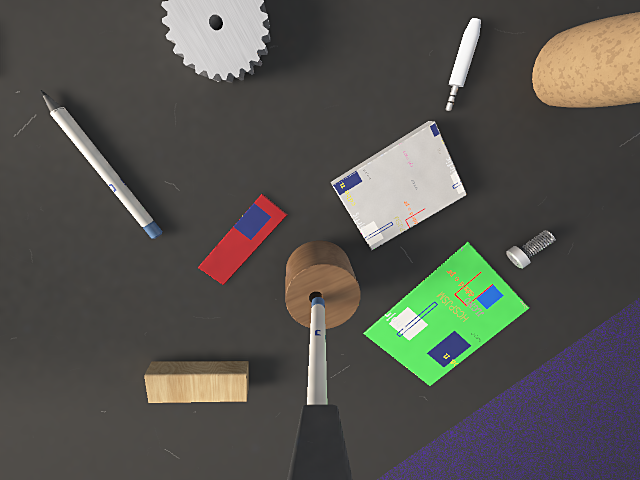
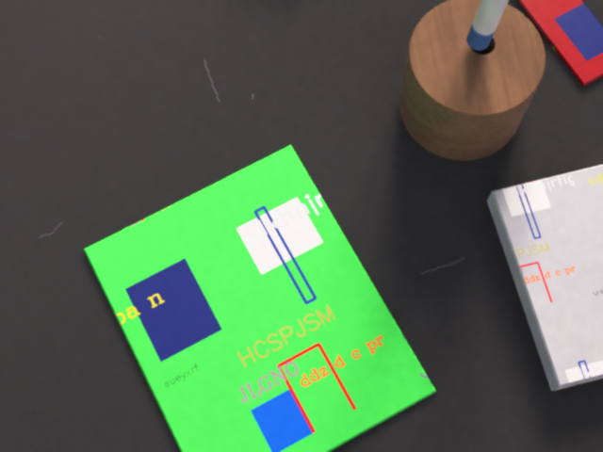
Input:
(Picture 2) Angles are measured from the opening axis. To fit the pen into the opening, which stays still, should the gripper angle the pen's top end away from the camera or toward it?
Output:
Angle the top end 5 degrees toward the camera.

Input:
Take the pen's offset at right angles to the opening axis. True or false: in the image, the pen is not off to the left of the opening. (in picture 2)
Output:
False

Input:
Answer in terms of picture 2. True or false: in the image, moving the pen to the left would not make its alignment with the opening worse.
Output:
False

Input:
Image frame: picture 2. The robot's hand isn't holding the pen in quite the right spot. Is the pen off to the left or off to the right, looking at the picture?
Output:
It's off to the left.

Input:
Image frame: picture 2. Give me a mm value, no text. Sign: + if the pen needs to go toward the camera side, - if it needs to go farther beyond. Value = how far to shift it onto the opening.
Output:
-1

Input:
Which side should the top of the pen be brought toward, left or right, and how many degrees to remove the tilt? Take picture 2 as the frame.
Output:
Left, 3°

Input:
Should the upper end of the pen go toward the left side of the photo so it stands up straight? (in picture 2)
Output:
Yes
